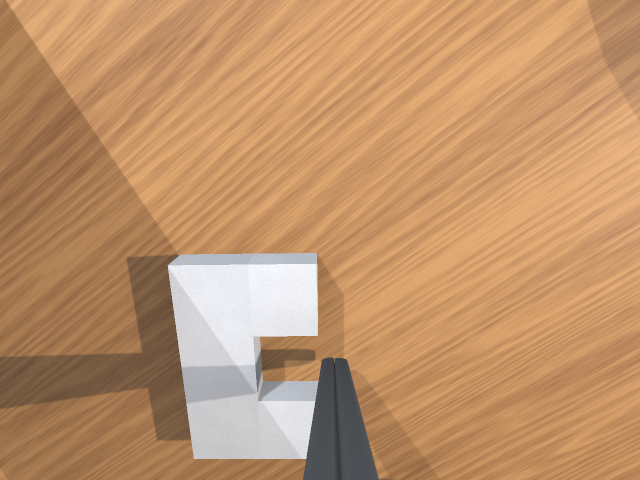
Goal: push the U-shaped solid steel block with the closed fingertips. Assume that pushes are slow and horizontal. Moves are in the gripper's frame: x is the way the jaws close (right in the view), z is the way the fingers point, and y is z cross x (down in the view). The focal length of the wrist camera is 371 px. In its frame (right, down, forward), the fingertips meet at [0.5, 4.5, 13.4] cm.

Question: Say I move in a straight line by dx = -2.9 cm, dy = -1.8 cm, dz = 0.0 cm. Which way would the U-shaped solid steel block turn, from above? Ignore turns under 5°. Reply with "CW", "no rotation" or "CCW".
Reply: CCW

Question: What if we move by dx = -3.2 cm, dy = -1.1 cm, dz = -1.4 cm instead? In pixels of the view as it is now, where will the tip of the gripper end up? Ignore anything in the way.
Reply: [236, 359]

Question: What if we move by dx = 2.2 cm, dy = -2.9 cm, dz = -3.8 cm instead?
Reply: [432, 353]
